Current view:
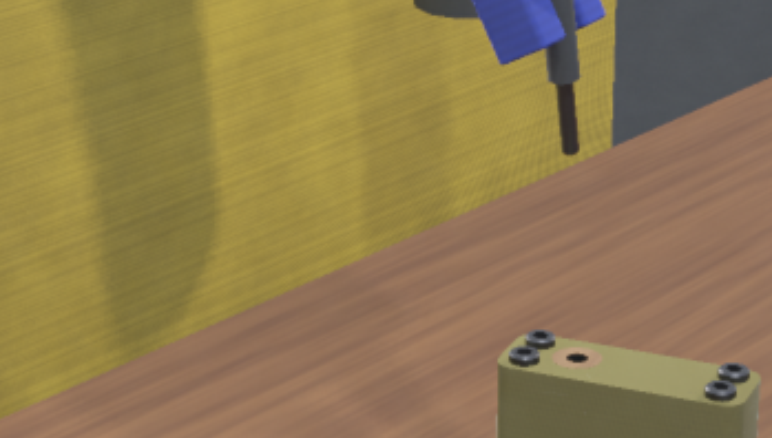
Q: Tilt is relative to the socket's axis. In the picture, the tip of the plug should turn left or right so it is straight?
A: left
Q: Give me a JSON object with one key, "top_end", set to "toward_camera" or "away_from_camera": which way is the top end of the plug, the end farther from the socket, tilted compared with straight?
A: {"top_end": "toward_camera"}
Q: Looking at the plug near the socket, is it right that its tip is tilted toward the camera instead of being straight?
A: No
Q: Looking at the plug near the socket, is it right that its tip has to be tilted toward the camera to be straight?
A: Yes
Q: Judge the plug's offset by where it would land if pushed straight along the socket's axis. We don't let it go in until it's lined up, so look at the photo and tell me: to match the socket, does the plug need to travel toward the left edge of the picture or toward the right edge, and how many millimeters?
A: Toward the right edge, 2.4 mm
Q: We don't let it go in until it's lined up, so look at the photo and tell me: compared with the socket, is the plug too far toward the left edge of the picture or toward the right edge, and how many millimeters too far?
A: Toward the left edge, 2.4 mm
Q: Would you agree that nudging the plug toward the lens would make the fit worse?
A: No
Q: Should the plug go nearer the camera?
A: Yes
